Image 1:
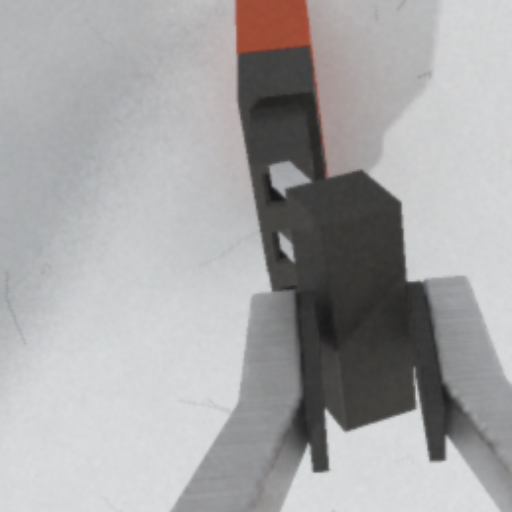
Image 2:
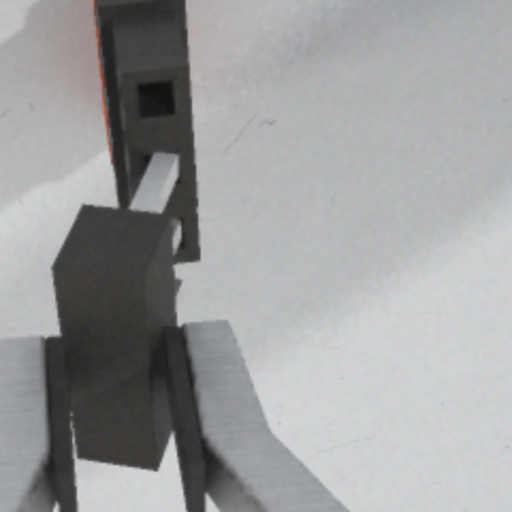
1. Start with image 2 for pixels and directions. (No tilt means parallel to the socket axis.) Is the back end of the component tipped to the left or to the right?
left

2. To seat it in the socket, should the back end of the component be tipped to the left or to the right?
right

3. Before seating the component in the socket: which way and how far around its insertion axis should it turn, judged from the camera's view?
counterclockwise 2°

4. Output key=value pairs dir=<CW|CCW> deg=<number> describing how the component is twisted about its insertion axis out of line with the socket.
dir=CW deg=2

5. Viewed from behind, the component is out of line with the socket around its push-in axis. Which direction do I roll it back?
Counterclockwise

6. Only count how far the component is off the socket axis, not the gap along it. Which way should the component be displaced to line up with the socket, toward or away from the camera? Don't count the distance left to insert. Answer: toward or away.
toward

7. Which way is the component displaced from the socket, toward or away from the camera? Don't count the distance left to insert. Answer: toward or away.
away

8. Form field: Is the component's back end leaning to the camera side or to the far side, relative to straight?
The back end leans 4° to the far side.

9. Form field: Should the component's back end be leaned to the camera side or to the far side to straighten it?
The back end should be leaned 4° to the camera side.

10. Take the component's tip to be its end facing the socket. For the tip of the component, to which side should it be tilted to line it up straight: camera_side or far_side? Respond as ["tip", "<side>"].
["tip", "far_side"]
